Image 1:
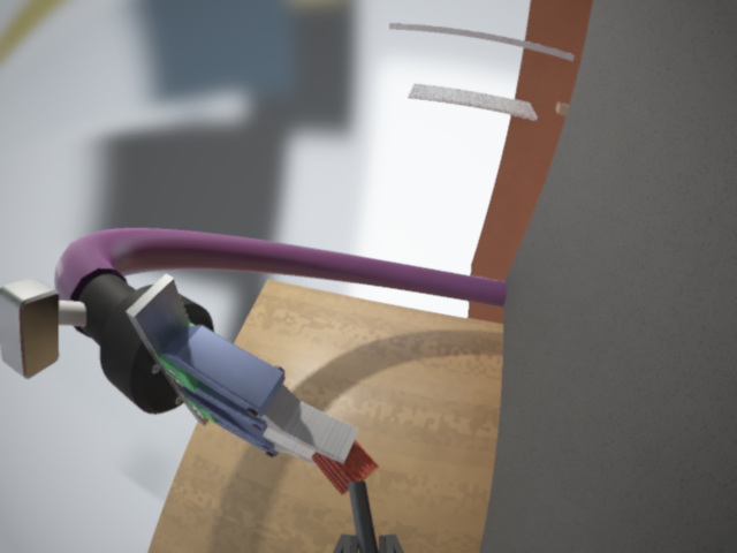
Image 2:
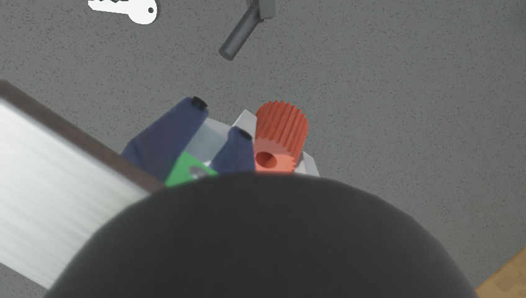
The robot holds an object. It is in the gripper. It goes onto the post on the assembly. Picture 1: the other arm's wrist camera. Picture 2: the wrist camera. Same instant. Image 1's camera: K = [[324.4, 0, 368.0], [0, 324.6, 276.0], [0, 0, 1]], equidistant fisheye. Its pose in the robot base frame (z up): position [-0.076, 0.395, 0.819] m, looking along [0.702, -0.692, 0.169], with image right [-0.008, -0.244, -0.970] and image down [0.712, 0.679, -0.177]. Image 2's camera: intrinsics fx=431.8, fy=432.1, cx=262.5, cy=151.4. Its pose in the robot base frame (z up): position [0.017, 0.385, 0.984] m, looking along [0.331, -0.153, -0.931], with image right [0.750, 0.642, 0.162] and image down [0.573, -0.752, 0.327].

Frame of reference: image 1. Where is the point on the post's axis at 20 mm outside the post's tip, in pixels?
[348, 429]
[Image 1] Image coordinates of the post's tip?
[356, 482]
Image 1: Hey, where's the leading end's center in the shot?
[360, 481]
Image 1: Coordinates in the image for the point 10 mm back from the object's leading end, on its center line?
[346, 464]
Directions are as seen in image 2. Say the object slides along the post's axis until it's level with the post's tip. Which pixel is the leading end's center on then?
[289, 110]
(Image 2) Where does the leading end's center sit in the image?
[282, 122]
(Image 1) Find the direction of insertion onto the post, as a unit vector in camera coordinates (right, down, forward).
[0.16, 0.69, -0.70]
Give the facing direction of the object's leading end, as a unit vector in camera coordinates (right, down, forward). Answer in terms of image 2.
[0.29, -0.66, 0.69]
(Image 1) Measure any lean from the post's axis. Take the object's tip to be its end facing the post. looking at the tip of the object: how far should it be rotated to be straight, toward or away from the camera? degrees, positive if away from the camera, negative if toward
-5°
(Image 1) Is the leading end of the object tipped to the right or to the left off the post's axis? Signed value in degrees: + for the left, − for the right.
-31
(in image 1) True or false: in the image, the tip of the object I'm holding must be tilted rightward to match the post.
False
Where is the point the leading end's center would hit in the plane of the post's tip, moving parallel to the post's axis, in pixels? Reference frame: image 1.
[362, 493]
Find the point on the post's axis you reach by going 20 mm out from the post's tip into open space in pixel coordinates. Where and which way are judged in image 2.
[193, 99]
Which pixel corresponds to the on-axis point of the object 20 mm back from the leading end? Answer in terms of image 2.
[267, 157]
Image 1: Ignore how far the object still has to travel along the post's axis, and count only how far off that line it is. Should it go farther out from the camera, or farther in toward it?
Farther in toward the camera, 32.5 mm.
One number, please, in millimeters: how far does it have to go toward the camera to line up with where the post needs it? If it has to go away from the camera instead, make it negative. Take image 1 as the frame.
+32.5 mm
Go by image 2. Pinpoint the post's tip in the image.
[225, 55]
